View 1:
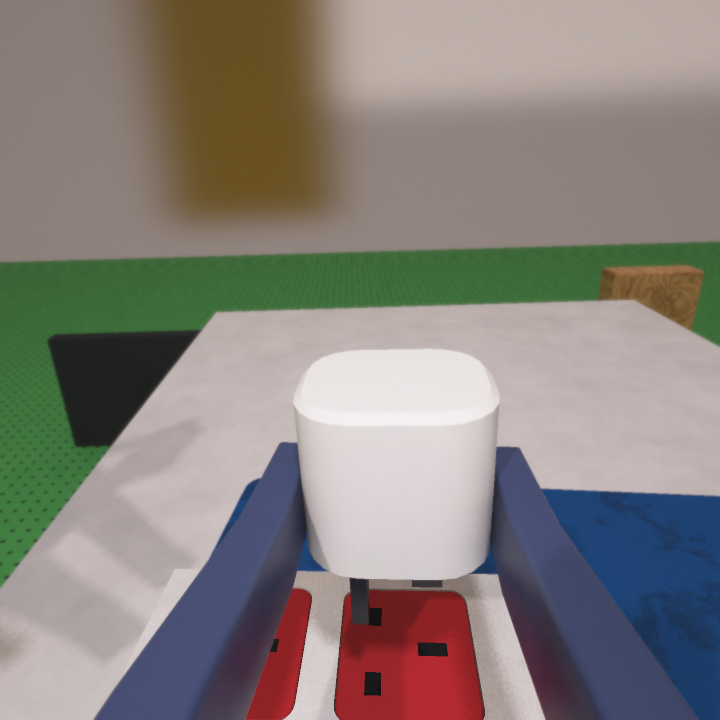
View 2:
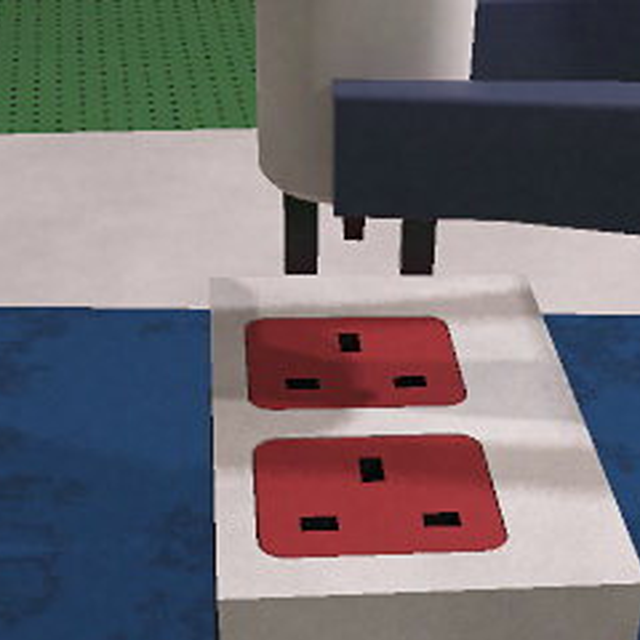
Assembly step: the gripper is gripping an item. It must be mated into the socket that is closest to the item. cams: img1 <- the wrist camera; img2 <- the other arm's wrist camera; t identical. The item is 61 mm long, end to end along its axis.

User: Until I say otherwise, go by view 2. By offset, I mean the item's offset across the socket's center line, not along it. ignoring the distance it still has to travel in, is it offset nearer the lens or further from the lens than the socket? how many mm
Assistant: nearer the lens, 2.2 mm

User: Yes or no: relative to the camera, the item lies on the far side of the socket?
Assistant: No

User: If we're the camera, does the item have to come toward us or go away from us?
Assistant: away from us
